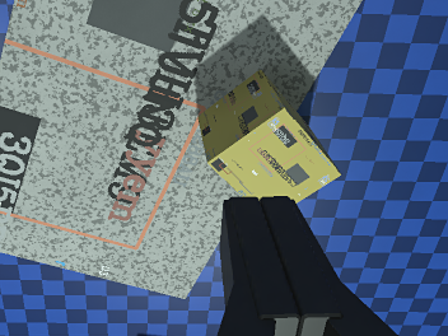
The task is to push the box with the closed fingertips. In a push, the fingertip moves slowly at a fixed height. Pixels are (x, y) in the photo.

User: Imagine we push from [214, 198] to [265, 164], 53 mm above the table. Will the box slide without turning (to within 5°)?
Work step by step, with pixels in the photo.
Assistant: In the photo, it goes mostly right.
The center of mass is at [263, 143]. Projected to the push's height, it's at [271, 160].
The push's line passes through the center of mass.
Pushing right, through the center of mass, slides it with almost no turn.
Answer: Yes
